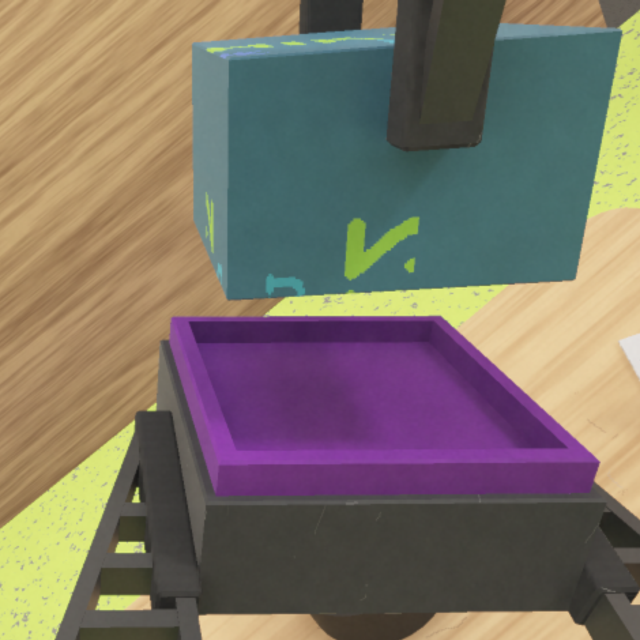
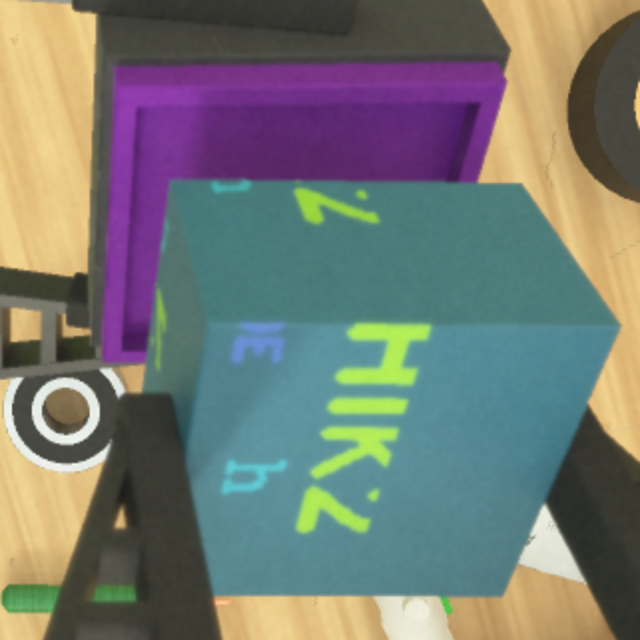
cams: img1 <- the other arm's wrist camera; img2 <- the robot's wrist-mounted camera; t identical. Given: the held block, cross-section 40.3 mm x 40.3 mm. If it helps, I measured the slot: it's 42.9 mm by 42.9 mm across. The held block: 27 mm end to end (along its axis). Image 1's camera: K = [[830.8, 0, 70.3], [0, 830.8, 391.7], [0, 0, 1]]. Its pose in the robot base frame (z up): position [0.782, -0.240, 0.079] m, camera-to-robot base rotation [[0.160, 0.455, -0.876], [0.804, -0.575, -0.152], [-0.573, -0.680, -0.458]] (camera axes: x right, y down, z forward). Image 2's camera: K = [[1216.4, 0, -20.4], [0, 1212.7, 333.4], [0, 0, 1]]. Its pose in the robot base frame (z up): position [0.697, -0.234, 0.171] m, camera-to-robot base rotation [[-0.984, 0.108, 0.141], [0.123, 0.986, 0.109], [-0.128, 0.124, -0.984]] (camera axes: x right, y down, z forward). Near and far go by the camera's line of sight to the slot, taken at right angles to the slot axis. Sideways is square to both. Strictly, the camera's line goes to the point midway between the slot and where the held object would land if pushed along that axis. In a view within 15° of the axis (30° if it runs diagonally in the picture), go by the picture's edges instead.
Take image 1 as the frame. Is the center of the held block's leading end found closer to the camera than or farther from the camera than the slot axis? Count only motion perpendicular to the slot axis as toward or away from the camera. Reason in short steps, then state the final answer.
Image 1: leading end at (352, 246), slot at (350, 375)
Image 2: leading end at (312, 320), slot at (284, 238)
Let g be the gap along the axis, d the offset away from image 1's camera, and s the offset to the right in image 1
s ≈ -2.7 mm
In image 1 it looks 17.9 mm out along the axis: 0.91 g + 0.42 d = 17.9
In image 2 it looks 0.9 mm across the axis (right is positive): 0.78 d - 0.63 s = 0.9
Solving: g = 20.1 mm, d = -1.0 mm
Answer: closer

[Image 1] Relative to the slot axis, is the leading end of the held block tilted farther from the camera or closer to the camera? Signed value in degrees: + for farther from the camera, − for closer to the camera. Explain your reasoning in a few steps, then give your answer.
If it were straight, the held block would be seen about 73° from end-on
It's seen about 75° from end-on
Its rear end leans 75 - 73 = 2° farther from the camera, so its leading end points closer to the camera
Answer: -2

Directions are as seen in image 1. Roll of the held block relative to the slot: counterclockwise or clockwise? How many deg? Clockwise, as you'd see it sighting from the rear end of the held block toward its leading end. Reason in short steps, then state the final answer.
Across its leading end, its midline runs from (207, 255) to (500, 237)
Matched to the slot, that would run from (208, 257) to (497, 235)
So it's rolled about 3° clockwise
Answer: clockwise, 3°

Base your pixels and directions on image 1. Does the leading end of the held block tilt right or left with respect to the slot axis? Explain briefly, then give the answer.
Leading end at (352, 246)
20 mm back along its center line: (363, 96)
If it were straight, that would be at (377, 96)
The difference has a component of 13.9 px left
At about 8.11 px/mm, that's 13.9 / 8.11 = 1.7 mm
Its rear end leans asin(1.7 / 20) = 5° that way, so its leading end points right
Answer: right
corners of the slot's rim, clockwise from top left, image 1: (188, 321), (433, 320), (568, 448), (236, 450)
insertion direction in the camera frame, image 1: [0.00, 0.89, 0.46]
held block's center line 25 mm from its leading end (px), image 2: (365, 461)
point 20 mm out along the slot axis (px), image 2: (308, 336)
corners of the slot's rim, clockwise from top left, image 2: (136, 106), (481, 102), (410, 351), (121, 351)
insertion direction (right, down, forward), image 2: [0.03, -0.68, 0.74]
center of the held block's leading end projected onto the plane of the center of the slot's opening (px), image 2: (287, 221)
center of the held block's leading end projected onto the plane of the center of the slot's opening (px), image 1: (331, 375)

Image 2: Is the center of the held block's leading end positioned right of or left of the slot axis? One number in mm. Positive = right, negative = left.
0.9

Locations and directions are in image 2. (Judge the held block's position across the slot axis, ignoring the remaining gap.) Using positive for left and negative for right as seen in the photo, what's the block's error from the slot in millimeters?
-0.9 mm
